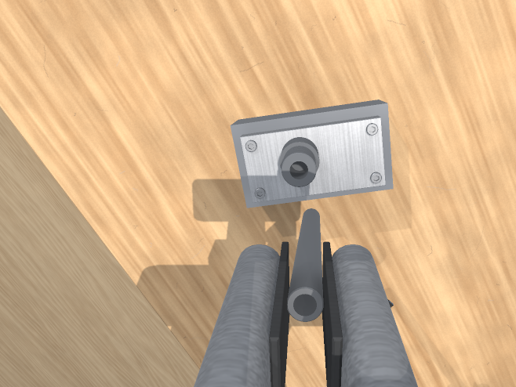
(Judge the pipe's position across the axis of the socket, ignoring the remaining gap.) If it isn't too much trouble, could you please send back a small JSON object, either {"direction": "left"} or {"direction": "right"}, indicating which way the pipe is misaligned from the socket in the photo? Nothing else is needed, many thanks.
{"direction": "right"}

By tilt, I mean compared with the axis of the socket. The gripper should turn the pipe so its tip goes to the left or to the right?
So the tip goes to the left.

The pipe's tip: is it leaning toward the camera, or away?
away

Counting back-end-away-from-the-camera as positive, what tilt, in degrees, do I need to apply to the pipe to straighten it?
10 degrees

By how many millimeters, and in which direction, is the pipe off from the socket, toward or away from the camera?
21 mm away from the camera
